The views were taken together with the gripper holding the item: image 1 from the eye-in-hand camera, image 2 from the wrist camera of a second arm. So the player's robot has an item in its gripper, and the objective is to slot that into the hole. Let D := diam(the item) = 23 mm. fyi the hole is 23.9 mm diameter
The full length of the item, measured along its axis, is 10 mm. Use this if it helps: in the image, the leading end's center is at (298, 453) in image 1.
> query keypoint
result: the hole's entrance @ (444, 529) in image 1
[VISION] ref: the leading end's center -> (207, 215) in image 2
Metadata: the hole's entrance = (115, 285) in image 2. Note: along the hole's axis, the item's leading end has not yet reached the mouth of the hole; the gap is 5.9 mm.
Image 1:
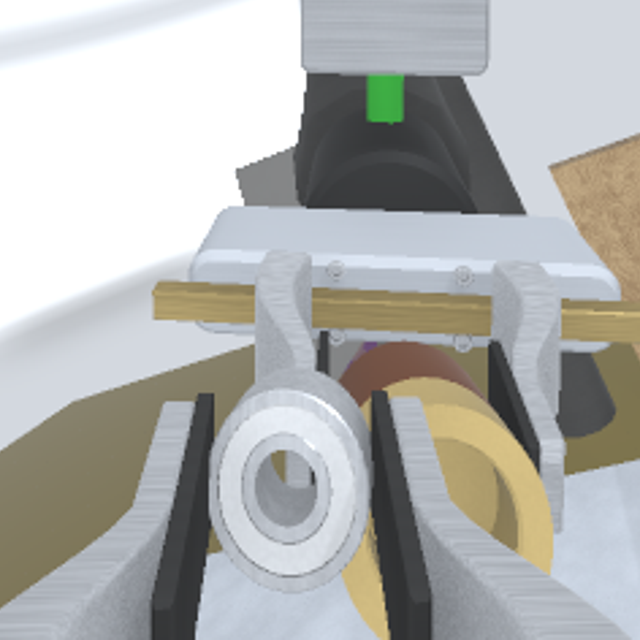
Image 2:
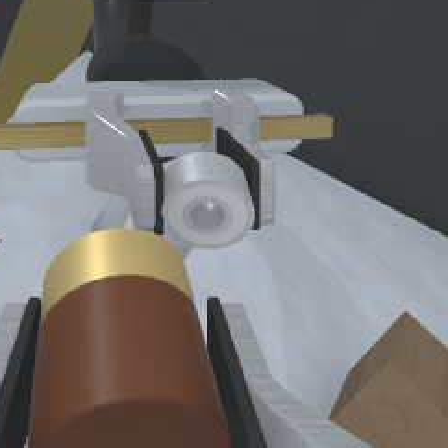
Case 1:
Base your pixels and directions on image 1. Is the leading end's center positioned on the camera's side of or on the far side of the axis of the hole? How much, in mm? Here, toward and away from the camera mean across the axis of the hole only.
18.3 mm to the camera's side
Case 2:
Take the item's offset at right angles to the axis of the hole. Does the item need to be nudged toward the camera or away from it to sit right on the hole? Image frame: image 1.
Away from it
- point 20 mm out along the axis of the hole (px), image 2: (110, 217)
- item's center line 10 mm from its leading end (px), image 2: (203, 185)
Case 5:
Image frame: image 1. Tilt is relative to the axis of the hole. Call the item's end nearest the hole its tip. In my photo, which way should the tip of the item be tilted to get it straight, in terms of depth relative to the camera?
Toward the camera
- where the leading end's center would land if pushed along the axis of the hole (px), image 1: (298, 434)
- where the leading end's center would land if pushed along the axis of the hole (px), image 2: (214, 235)
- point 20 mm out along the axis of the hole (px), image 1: (485, 634)
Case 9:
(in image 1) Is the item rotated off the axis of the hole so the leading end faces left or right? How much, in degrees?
9.5° right
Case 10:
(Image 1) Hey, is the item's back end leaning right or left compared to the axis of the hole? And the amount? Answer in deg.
9.5° left
